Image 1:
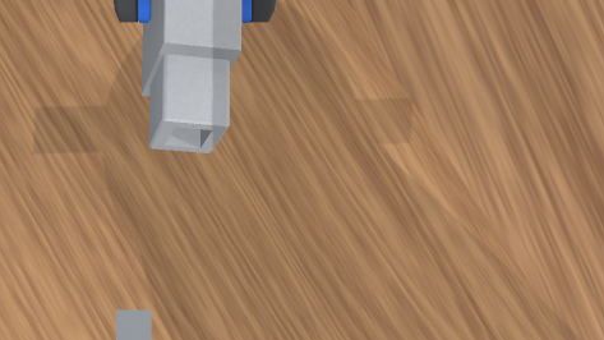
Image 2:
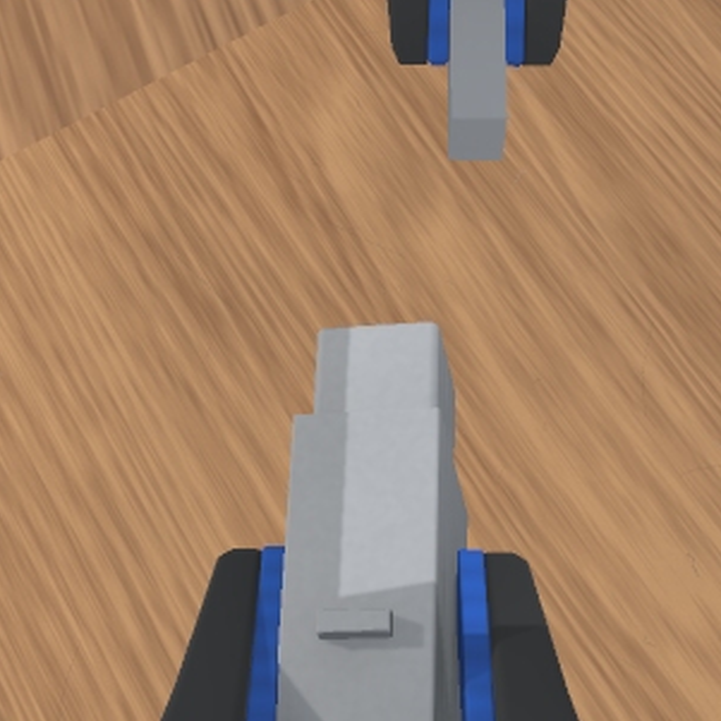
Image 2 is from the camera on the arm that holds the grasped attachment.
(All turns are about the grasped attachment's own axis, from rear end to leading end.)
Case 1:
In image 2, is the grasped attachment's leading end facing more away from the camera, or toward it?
away
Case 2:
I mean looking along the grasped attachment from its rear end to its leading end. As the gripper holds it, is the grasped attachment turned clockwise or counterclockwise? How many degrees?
counterclockwise, 9.6°
